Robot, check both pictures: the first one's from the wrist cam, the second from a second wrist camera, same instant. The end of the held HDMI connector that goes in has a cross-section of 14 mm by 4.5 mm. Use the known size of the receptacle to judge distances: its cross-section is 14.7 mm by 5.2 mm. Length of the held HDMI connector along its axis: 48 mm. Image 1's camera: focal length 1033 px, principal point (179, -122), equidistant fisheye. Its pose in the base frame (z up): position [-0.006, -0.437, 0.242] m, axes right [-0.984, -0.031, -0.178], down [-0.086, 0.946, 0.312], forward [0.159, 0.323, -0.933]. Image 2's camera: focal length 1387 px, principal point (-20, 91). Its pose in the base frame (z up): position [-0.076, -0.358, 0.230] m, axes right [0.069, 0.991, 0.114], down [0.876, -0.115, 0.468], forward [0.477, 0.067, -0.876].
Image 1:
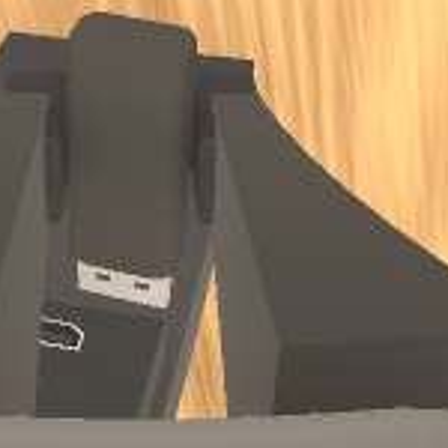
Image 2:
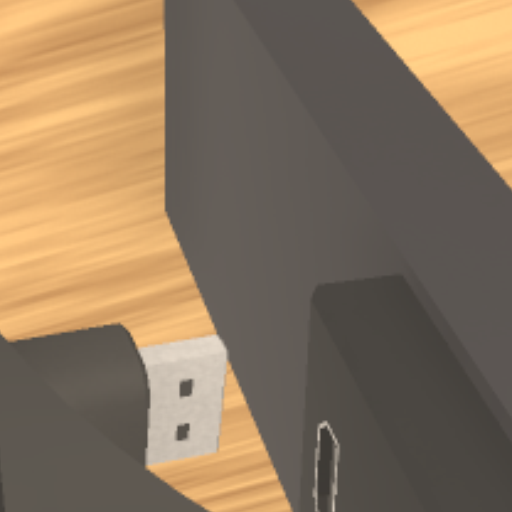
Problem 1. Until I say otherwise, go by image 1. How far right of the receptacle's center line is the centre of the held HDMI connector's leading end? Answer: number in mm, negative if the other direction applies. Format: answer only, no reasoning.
14.4
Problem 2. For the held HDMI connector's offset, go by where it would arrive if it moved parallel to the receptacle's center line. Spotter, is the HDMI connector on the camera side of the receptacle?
Yes
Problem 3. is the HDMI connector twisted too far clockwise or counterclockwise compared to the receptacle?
clockwise
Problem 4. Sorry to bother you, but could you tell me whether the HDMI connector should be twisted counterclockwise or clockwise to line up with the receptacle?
Counterclockwise
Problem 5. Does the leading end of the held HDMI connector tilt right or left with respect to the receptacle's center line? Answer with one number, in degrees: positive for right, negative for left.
0
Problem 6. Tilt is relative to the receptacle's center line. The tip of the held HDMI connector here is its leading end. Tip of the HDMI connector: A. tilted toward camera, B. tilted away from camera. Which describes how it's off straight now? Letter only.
B
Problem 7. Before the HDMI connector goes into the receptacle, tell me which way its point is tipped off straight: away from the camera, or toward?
Away
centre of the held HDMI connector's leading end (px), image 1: (125, 289)
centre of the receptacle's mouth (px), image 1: (37, 330)
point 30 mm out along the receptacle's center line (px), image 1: (28, 187)
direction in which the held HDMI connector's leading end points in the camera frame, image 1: [-0.05, 0.90, 0.43]
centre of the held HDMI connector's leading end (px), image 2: (215, 388)
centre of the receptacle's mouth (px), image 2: (325, 479)
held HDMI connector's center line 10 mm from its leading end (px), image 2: (123, 404)
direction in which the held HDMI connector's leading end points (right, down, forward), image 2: [0.97, -0.13, 0.18]
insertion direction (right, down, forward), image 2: [0.99, -0.11, 0.07]
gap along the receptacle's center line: 12.4 mm
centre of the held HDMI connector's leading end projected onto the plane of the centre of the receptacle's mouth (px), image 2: (332, 372)
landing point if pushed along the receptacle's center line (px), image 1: (125, 344)
